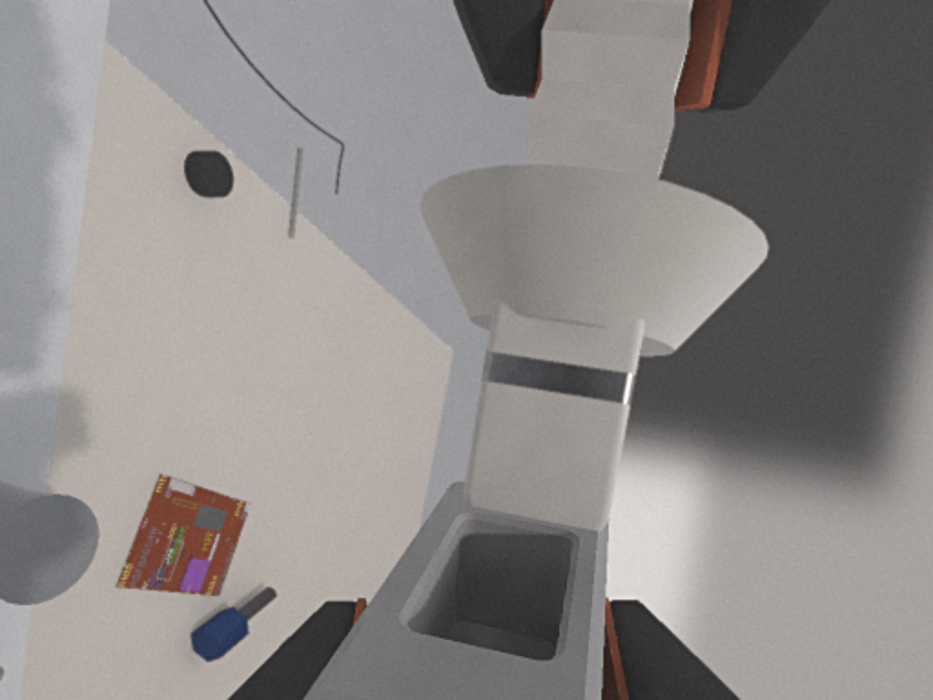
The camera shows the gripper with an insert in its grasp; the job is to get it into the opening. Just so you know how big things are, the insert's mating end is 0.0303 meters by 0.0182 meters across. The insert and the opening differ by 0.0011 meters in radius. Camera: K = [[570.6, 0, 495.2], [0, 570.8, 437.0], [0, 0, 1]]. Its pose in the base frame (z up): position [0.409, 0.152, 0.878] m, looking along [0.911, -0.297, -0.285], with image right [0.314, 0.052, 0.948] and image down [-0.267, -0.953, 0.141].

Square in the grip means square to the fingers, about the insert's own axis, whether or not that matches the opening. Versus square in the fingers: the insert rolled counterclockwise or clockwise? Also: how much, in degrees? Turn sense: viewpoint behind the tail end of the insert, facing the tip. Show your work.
Across its tip, its midline runs from (485, 488) to (600, 511)
Square in the fingers, that would run from (484, 491) to (598, 508)
So it's rolled about 15° clockwise
Answer: 15° clockwise
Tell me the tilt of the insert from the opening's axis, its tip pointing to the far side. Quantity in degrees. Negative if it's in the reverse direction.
-16
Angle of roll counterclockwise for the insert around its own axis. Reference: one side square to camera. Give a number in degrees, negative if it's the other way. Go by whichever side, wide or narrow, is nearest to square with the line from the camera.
-3
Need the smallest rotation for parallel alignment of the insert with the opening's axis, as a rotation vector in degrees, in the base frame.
[1, -1, 16]
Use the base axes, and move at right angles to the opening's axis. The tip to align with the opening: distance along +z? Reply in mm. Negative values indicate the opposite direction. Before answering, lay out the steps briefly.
Move right ≈ -4.6 mm, along [0.21, -0.06, 0.98]
Move to the far side ≈ -0.6 mm, along [0.98, 0.05, -0.21]
z: -4.6 × 0.98 + -0.6 × -0.21 = -4.4 mm
Answer: -4.4
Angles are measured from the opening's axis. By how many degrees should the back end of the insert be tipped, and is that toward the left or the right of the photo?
2°, toward the left.
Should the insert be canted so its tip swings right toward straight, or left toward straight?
Right
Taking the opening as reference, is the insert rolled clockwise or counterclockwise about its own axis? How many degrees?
0°
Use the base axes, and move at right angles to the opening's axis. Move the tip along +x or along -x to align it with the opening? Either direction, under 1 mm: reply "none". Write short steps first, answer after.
Move right ≈ -4.6 mm, along [0.21, -0.06, 0.98]
Move to the far side ≈ -0.6 mm, along [0.98, 0.05, -0.21]
x: -4.6 × 0.21 + -0.6 × 0.98 = -1.6 mm
Answer: -x
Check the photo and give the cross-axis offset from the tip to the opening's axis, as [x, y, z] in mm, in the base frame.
[-1.6, 0.2, -4.3]
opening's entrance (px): (501, 571)
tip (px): (542, 499)
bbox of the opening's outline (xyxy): [401, 512, 575, 659]
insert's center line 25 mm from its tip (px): (571, 329)
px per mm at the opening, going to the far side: 3.7
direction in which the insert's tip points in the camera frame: [-0.16, 0.98, 0.08]
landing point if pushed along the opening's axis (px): (531, 574)
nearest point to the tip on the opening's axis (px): (511, 497)
